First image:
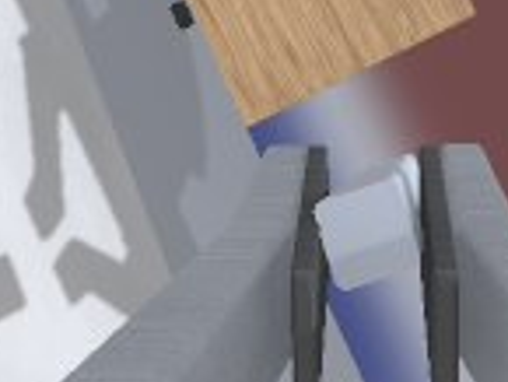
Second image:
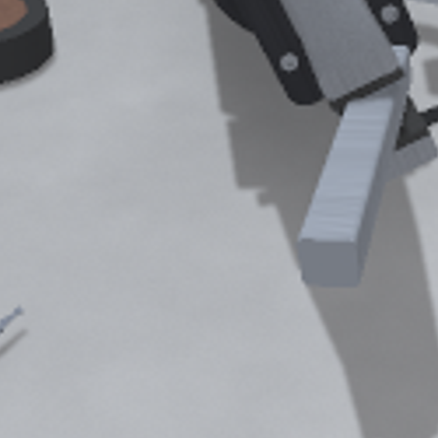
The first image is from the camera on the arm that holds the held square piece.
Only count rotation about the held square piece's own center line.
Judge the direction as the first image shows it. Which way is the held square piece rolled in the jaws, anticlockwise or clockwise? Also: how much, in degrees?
Anticlockwise, 18°
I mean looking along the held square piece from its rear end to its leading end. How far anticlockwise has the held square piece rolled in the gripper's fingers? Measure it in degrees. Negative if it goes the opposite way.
18
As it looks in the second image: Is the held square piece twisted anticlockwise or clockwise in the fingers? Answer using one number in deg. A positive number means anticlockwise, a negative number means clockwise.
-18
